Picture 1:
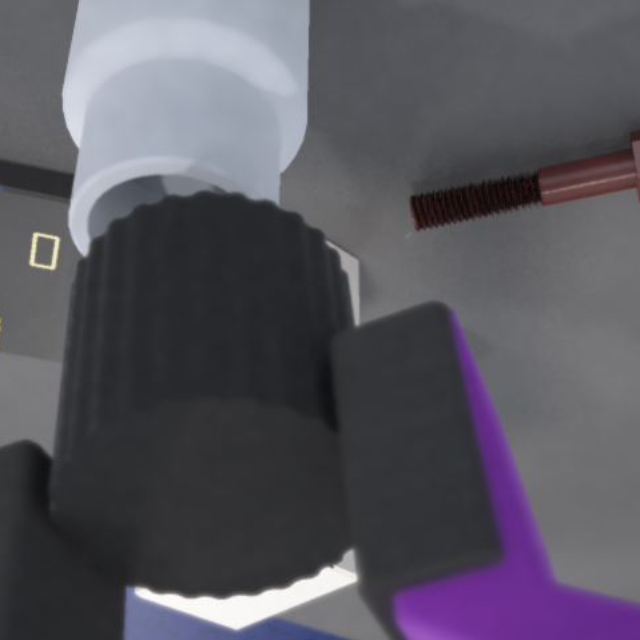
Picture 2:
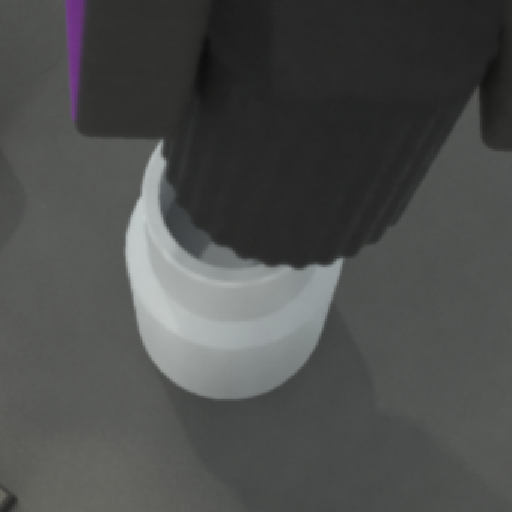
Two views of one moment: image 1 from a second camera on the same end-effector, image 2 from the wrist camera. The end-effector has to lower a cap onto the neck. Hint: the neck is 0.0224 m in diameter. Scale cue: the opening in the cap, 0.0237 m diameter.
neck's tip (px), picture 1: [173, 235]
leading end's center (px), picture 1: [211, 304]
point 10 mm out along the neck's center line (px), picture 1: [165, 310]
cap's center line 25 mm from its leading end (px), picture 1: [214, 502]
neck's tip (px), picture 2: [237, 192]
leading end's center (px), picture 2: [289, 150]
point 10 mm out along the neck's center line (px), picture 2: [239, 156]
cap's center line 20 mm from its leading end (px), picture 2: [334, 33]
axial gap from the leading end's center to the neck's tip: 1.09 cm
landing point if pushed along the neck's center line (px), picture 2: [283, 189]
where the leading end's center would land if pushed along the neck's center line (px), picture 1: [217, 222]

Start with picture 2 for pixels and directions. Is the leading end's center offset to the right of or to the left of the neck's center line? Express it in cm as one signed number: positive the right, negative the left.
0.53

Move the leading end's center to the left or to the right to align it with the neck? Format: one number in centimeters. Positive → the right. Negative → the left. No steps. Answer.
-0.53

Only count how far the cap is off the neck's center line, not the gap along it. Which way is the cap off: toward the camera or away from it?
Away from the camera, 0.7 mm.

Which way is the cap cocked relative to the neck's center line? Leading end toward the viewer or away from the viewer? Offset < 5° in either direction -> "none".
toward

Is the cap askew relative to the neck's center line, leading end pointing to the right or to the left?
left
